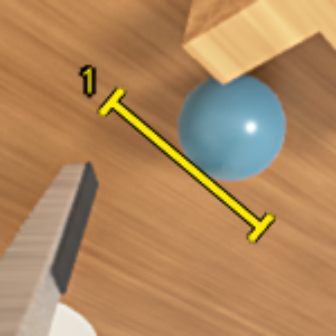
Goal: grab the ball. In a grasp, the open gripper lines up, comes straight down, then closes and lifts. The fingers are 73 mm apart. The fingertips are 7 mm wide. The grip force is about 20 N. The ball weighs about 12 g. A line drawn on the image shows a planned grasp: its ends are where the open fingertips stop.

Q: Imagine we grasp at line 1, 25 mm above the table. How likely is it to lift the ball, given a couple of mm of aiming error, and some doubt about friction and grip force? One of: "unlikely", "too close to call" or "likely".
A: unlikely
